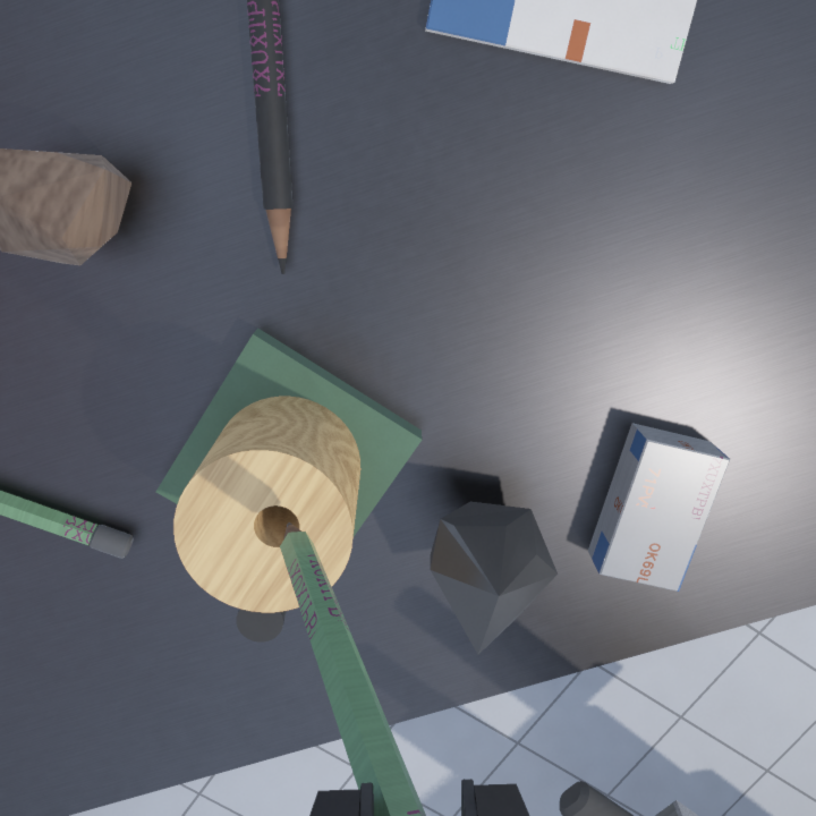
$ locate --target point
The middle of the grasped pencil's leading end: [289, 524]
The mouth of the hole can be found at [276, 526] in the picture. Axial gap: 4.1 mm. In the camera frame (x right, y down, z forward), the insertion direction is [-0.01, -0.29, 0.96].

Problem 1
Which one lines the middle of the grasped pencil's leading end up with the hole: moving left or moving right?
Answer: Left

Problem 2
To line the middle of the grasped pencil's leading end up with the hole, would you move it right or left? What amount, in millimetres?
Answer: Left, 3.3 mm

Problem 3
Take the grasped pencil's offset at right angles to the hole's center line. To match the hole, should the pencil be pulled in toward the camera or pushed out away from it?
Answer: Pushed out

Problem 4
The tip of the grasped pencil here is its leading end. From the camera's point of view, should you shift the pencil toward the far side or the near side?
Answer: The far side

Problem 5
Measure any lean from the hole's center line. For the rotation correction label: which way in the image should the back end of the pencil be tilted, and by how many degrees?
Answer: Left, 15.5°
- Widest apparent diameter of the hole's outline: 46 px
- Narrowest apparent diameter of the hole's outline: 41 px
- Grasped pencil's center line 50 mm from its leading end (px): [320, 609]
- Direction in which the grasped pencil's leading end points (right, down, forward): [-0.29, -0.29, 0.91]
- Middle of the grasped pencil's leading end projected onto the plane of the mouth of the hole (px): [290, 518]
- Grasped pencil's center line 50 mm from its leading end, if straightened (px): [262, 613]
